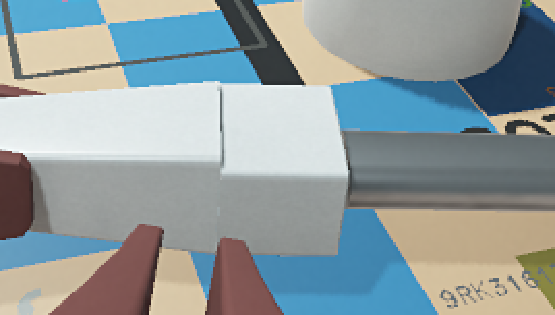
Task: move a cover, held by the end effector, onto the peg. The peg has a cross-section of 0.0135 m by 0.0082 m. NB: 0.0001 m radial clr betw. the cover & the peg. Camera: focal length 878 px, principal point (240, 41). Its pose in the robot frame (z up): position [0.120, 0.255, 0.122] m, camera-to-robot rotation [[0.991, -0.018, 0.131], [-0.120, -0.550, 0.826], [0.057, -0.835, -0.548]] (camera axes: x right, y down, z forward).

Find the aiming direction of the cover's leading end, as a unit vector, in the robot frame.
[1.00, -0.08, 0.00]

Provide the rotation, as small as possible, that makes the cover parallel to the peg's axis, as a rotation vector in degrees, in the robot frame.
[0, 0, 0]

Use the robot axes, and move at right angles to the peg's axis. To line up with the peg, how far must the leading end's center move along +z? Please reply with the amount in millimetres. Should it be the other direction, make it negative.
0.0

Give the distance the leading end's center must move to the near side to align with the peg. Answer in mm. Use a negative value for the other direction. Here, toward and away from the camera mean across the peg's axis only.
0.0

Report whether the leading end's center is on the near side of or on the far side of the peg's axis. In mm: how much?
0.0 mm

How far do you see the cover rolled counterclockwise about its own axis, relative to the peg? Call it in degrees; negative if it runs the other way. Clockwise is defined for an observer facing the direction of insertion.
0

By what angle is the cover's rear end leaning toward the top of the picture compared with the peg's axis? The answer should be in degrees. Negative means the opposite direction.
0

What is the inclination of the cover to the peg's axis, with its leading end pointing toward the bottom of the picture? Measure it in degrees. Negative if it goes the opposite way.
0
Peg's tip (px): (343, 168)
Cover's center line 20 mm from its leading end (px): (201, 165)
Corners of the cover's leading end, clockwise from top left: (331, 83), (350, 176), (336, 259), (320, 161)
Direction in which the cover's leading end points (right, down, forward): [1.00, 0.03, 0.06]
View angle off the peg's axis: 80°
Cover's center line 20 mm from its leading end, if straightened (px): (201, 165)
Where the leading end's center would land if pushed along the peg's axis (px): (343, 168)
